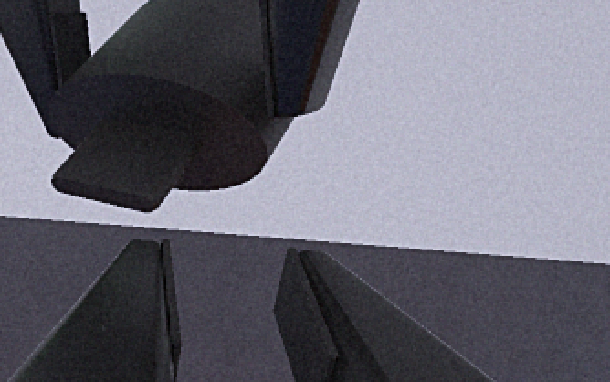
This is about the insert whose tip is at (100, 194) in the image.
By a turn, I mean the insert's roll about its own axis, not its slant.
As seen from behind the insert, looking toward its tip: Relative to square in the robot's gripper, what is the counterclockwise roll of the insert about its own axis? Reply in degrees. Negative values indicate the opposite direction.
16
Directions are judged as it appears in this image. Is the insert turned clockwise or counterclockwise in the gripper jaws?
Clockwise
